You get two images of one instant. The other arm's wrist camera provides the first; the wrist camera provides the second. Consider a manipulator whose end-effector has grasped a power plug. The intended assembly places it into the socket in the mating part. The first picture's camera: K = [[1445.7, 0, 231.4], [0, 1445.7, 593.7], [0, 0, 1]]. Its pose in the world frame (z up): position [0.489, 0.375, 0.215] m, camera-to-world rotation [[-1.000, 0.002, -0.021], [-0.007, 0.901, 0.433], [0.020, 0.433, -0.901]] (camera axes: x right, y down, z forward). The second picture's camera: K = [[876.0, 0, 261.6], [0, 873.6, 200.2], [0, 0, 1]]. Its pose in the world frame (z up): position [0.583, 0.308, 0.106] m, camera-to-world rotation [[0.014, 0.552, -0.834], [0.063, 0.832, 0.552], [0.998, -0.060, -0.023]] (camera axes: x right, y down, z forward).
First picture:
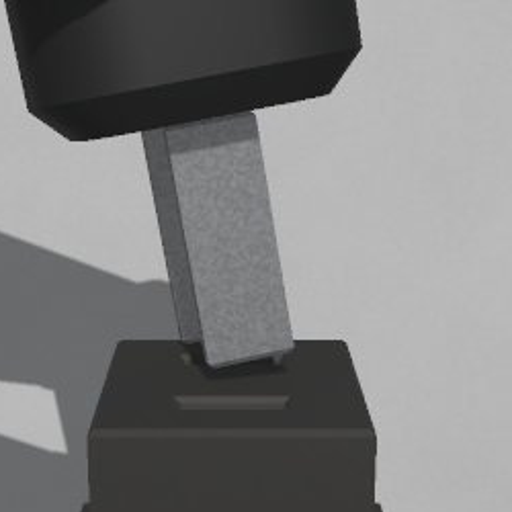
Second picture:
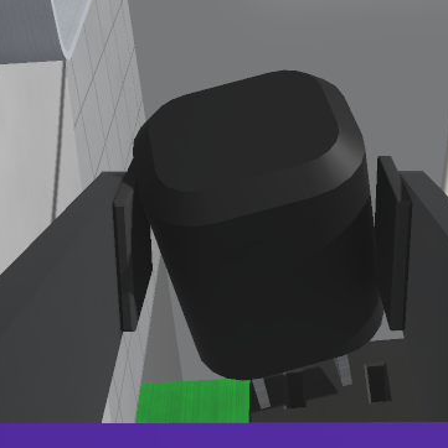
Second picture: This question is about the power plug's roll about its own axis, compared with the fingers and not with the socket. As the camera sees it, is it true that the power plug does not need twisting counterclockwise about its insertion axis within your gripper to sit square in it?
Yes
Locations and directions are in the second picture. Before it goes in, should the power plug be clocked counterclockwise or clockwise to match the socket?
clockwise
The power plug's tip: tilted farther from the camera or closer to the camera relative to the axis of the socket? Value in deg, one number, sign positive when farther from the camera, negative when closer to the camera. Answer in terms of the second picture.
10
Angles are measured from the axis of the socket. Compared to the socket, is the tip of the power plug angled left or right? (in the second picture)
Right.
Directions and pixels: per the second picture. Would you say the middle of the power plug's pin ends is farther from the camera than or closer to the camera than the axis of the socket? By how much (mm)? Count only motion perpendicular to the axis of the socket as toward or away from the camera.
0.4 mm farther
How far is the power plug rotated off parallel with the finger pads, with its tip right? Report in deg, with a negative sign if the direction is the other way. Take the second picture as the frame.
10
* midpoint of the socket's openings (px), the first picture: (231,379)
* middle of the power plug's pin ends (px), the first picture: (234,347)
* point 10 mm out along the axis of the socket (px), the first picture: (231,240)
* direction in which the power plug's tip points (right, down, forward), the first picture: [0.18, 0.93, 0.33]
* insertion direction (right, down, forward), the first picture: [0.00, 0.92, 0.39]
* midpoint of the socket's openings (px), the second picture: (335,384)
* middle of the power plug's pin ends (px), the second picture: (302,380)
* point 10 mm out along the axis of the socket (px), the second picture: (331,336)
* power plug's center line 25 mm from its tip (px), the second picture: (276,275)
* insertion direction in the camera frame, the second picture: [0.11, 0.82, 0.56]
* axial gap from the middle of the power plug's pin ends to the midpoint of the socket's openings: 1.2 mm
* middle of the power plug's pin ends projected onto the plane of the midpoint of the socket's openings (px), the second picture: (302,386)
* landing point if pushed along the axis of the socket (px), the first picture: (234,363)
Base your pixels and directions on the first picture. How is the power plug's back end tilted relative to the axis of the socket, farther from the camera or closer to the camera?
farther
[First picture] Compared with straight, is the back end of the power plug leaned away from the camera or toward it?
Away from the camera
